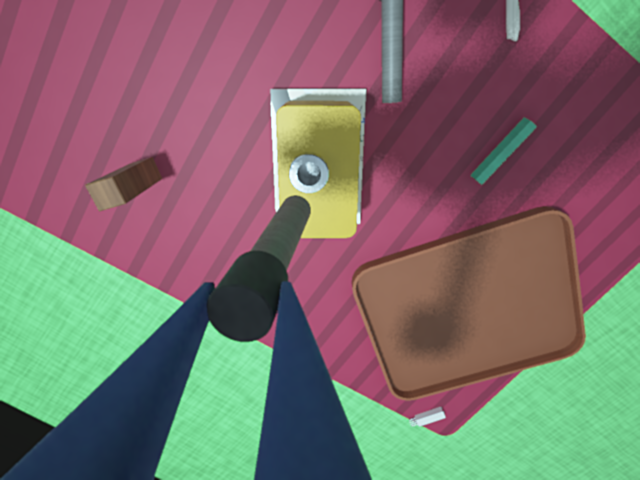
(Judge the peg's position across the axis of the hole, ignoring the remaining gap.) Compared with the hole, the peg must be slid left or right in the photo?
Right

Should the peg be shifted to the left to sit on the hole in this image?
No

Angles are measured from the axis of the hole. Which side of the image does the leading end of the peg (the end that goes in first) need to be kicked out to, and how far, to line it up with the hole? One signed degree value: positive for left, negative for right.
7°
